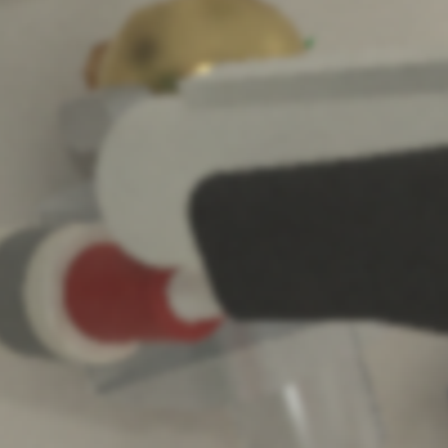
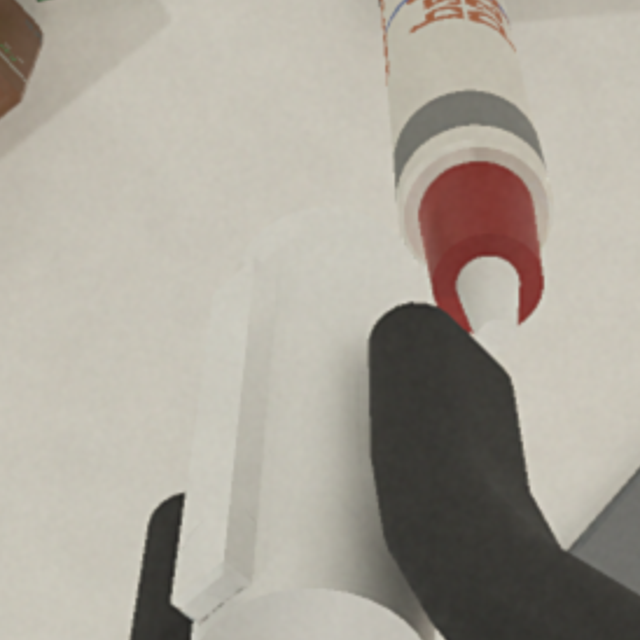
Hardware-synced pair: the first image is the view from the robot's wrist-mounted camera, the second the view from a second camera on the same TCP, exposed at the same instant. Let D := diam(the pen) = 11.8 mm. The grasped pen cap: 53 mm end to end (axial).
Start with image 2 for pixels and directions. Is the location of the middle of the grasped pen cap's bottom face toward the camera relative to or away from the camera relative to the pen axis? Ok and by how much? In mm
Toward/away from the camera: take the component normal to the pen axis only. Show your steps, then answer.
Image 2: leading end at (327, 289), pen at (496, 337)
Image 1: leading end at (167, 182), pen at (254, 292)
Let g be the gap along the axis, d the offset away from image 2's camera, and s the offset to the right in image 2
s ≈ -14.5 mm
In image 2 it looks -6.5 mm out along the axis: 0.46 g + 0.88 d + 0.08 s = -6.5
In image 1 it looks -8.3 mm out along the axis: 0.62 g - 0.2 d + 0.76 s = -8.3
Solving: g = 2.1 mm, d = -7.2 mm
So: 7.2 mm toward
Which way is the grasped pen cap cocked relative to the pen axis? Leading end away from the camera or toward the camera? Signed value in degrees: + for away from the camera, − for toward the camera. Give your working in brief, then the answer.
If it were straight, the grasped pen cap would be seen about 26° from end-on
It's seen about 29° from end-on
Its tail end leans 29 - 26 = 3° away from the camera, so its leading end points toward the camera
So: -3
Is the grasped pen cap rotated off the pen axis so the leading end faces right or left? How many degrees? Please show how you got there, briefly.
Leading end at (327, 289)
30 mm back along its center line: (319, 484)
If it were straight, that would be at (328, 465)
The difference has a component of 10.8 px left
At about 13.44 px/mm, that's 10.8 / 13.44 = 0.8 mm
Its tail end leans asin(0.8 / 30) = 2° that way, so its leading end points right
So: 2° right
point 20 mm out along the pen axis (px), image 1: (387, 292)
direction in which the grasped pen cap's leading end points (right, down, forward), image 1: [-0.63, -0.08, 0.77]
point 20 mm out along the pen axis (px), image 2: (515, 450)
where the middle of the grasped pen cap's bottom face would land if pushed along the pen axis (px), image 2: (327, 279)
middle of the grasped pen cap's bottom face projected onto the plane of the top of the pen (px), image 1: (155, 183)
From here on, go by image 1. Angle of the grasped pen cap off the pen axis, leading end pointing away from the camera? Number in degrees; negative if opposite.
2
